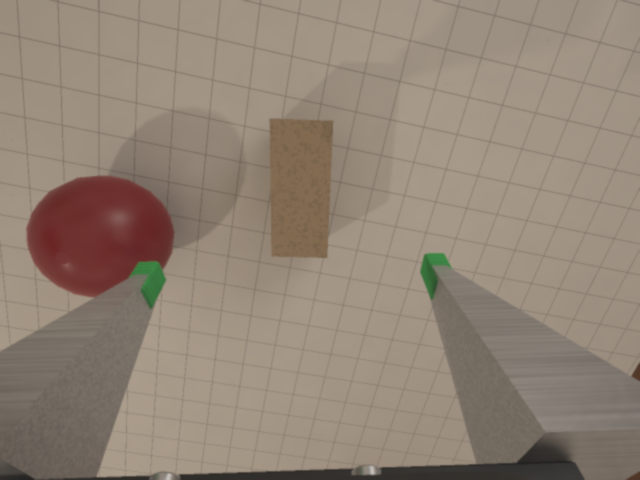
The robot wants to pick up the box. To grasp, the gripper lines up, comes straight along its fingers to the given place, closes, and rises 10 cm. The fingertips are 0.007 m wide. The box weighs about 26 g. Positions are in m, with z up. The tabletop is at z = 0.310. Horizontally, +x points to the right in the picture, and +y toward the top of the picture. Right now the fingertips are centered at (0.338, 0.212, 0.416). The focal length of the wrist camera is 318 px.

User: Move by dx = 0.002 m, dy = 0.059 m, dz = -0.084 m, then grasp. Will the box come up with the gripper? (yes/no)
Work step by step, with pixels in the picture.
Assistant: Open fingertips: (217, 118) and (388, 114)
Their height above the table: 0.022 m
Way in: clear.
The fingers overlap it by 0.021 m from their tips.
Width at the pads: 0.033 m
Once gripped, the pads press on it head-on.
Weight: about 26 g
Center of mass: (301, 187)
The pads can hold that.
Answer: yes

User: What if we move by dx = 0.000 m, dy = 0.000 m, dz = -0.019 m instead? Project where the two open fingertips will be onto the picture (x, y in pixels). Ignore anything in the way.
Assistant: (182, 254) and (407, 247)

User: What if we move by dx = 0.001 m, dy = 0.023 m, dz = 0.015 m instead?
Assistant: (135, 222) and (446, 212)

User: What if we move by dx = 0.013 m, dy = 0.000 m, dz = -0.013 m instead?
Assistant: (208, 258) and (442, 251)

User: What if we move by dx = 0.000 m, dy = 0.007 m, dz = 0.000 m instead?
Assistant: (160, 253) and (423, 245)

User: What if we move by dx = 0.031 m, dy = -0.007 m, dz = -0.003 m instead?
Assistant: (246, 283) and (492, 275)

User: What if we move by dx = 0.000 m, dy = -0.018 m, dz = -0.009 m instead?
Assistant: (178, 300) and (410, 293)

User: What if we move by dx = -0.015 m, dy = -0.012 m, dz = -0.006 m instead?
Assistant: (136, 292) and (376, 285)
